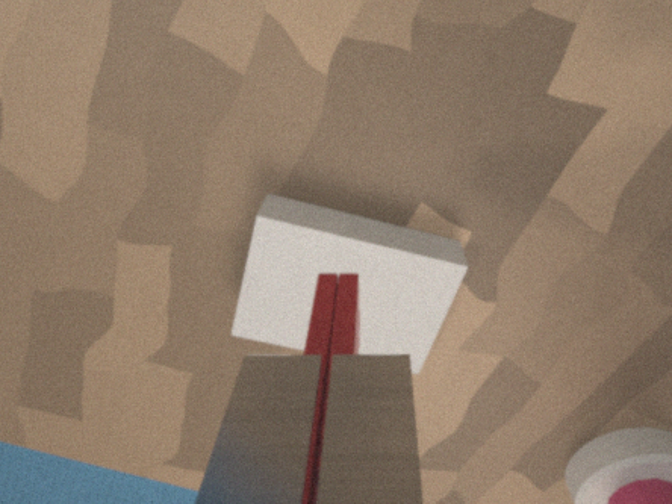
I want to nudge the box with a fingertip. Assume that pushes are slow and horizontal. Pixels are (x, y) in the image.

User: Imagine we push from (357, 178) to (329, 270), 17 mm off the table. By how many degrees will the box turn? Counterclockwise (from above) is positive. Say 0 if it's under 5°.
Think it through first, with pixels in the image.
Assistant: In the image, it goes mostly down.
The center of mass is at (346, 287). Projected to the push's height, it's at (345, 296).
The push's line passes left of the center of mass.
Pushing down, left of the center of mass, turns it counterclockwise.
Answer: 17
